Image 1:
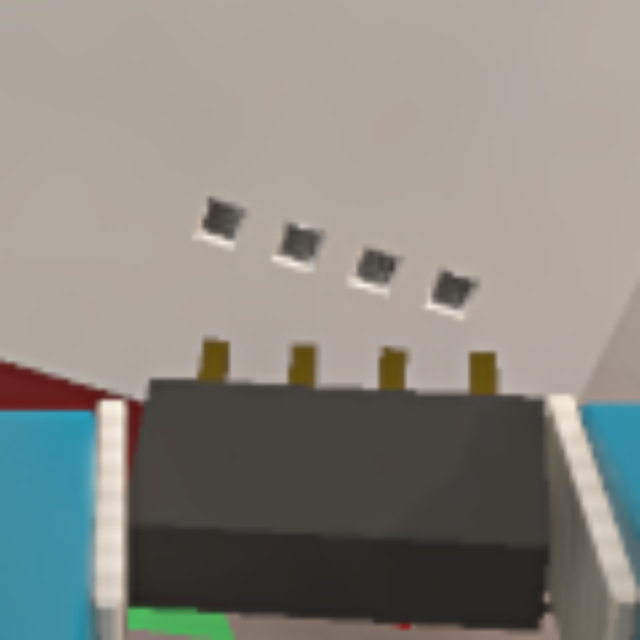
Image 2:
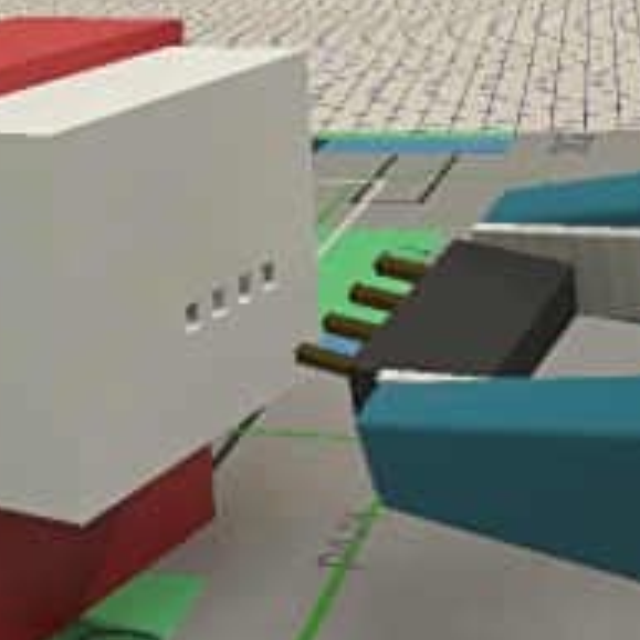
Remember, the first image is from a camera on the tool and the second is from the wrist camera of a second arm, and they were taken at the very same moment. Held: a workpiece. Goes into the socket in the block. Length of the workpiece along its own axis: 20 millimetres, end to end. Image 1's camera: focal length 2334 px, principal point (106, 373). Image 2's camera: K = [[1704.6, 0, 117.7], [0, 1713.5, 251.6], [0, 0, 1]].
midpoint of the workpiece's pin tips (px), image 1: (348, 357)
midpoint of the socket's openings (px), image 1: (337, 259)
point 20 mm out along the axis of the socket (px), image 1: (359, 427)
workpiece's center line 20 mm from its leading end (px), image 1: (332, 577)
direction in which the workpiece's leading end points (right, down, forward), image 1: [0.13, -0.56, 0.82]
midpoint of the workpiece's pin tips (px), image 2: (339, 307)
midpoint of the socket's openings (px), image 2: (233, 294)
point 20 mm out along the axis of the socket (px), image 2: (413, 314)
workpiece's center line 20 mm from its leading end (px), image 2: (527, 355)
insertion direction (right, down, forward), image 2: [-0.83, -0.08, 0.56]
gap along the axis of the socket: 12.1 mm
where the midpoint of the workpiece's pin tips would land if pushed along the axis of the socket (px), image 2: (232, 295)
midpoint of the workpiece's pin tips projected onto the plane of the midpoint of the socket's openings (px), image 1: (336, 259)
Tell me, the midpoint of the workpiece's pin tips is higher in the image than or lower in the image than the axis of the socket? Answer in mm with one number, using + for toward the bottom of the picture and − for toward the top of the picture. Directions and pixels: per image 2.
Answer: +0.1
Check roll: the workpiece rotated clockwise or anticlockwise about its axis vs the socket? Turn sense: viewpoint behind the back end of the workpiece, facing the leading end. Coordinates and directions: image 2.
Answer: anticlockwise
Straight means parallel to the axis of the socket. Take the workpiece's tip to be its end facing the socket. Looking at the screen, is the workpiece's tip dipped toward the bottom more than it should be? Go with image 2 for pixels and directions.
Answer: No
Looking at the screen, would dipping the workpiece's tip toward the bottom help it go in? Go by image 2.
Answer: Yes
